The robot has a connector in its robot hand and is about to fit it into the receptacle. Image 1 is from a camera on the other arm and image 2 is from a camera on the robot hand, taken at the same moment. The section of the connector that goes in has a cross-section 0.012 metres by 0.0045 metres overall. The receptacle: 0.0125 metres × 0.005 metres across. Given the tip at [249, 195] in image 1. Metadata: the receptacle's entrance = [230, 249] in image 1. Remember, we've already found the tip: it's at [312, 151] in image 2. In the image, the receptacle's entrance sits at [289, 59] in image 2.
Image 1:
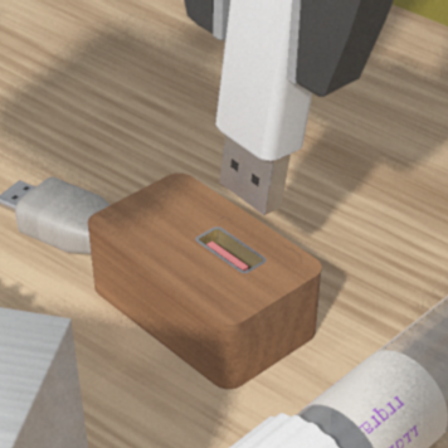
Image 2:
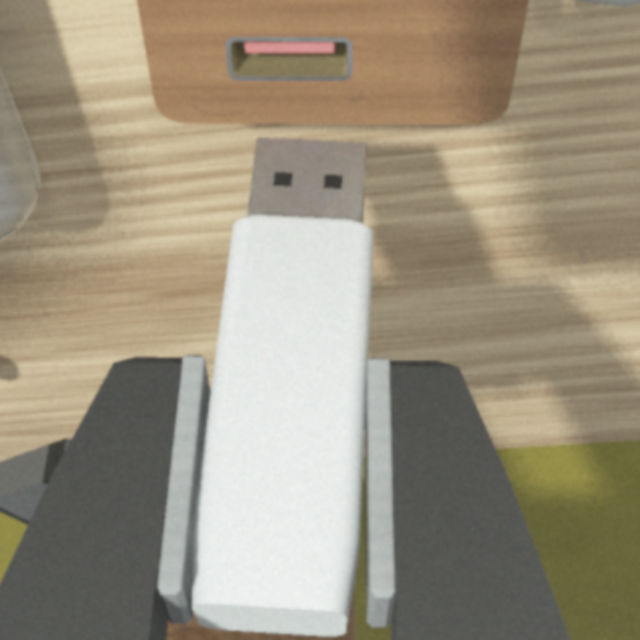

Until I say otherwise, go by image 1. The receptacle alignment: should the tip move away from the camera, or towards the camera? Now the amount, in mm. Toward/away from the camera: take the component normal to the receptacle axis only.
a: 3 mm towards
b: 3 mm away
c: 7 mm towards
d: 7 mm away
c
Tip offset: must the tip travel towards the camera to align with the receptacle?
yes
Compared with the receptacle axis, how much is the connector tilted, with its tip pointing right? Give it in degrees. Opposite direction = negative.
-6
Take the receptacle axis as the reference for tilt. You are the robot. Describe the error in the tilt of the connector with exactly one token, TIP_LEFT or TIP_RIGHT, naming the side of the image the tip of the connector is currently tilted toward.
TIP_LEFT
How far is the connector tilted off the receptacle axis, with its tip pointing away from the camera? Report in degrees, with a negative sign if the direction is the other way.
-1
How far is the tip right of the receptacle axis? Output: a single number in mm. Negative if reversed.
3
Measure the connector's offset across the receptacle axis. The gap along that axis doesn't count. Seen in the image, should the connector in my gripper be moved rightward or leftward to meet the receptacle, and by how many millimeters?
Leftward, 3 mm
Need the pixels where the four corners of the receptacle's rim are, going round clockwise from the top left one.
[197, 239], [217, 228], [264, 260], [244, 272]
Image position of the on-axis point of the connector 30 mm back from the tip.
[273, 38]
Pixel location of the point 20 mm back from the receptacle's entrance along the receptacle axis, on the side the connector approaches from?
[231, 154]
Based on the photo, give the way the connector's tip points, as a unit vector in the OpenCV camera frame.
[-0.15, 0.65, 0.74]
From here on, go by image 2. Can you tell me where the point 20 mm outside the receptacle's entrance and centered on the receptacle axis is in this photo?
[284, 197]
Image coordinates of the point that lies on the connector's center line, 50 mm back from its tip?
[270, 617]
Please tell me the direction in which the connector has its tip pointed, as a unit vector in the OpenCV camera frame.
[0.06, -0.84, 0.54]
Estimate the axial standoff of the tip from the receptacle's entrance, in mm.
7 mm
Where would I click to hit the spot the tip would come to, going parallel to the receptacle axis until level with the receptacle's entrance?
[312, 106]
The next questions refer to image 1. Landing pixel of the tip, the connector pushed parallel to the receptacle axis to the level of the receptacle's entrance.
[249, 227]
